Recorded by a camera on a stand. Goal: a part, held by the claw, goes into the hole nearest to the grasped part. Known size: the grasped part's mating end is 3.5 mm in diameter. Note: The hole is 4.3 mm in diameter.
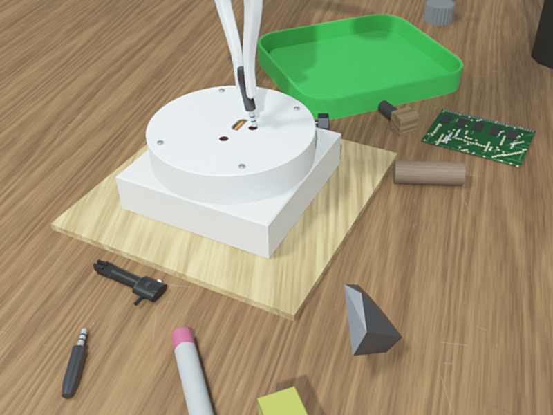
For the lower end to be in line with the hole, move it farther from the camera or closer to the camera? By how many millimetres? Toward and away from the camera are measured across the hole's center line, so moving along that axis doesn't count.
Closer, 0.7 mm

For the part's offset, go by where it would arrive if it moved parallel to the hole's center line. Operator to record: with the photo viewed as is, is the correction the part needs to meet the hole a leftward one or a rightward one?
Leftward

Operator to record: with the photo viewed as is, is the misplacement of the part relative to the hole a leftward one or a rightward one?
Rightward

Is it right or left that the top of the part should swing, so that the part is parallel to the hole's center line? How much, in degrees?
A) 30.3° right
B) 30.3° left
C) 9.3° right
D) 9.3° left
C

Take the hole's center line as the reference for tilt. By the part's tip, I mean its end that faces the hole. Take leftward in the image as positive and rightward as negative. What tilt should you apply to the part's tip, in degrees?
9.3°

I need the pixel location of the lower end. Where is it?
(254, 125)

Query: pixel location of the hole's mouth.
(252, 127)

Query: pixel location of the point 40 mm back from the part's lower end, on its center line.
(242, 74)

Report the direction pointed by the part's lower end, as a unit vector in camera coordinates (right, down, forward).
[0.18, 0.75, 0.64]

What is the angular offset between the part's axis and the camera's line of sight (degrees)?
58.1°

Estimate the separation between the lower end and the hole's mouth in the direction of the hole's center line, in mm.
1.2 mm

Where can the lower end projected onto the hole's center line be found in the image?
(252, 126)

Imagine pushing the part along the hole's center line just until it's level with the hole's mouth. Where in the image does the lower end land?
(254, 127)

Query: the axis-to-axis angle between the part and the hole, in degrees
9.4°
